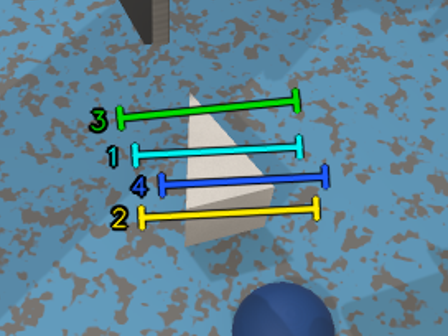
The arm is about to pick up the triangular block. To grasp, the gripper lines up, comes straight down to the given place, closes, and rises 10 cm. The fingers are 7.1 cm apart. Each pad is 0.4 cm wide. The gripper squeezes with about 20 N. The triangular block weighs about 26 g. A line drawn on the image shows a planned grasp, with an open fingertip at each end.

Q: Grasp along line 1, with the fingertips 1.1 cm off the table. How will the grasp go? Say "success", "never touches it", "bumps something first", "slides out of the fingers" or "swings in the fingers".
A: success
